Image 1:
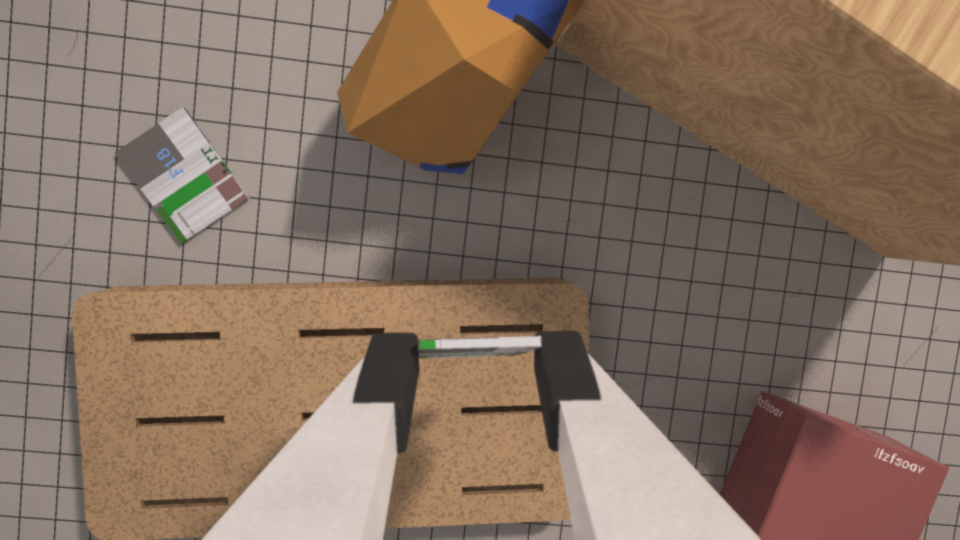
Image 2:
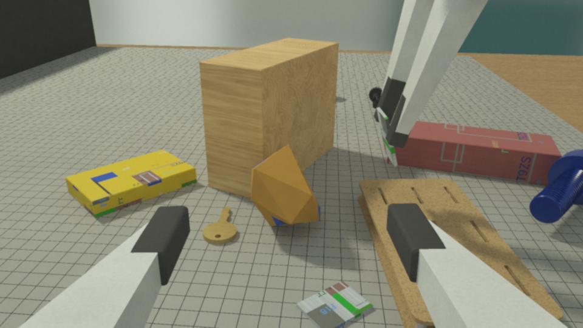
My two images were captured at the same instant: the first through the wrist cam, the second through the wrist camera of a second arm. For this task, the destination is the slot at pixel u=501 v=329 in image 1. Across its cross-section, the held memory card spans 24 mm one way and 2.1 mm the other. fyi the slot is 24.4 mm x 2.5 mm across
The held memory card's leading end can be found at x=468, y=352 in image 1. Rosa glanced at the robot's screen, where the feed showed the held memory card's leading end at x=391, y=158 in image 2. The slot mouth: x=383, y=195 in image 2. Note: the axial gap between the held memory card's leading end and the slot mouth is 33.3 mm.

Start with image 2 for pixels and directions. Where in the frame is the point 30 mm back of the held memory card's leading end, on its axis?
x=382, y=115
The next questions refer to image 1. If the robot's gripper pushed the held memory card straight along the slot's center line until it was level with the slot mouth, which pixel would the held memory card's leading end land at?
x=461, y=328
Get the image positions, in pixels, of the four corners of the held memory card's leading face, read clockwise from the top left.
x=418, y=349, x=517, y=347, x=518, y=355, x=418, y=358
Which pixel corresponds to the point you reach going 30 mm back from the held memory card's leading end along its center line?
x=479, y=343
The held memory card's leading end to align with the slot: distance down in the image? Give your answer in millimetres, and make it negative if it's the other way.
+0.5
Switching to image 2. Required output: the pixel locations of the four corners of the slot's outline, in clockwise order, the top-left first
x=377, y=187, x=380, y=187, x=389, y=204, x=385, y=204
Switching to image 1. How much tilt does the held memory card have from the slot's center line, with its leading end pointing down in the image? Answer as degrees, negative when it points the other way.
+16
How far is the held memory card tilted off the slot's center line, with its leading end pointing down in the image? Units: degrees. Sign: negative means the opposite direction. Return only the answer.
+16
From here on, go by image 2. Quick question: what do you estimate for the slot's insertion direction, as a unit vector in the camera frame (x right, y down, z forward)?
[-0.01, 0.91, 0.41]
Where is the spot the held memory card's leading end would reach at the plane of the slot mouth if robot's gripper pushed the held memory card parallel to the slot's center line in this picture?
x=386, y=203
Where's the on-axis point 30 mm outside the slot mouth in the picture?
x=387, y=156
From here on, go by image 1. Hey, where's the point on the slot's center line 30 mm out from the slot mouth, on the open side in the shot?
x=514, y=351
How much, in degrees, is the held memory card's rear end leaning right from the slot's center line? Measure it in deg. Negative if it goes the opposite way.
+1
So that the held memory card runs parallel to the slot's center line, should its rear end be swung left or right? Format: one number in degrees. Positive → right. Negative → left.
-1
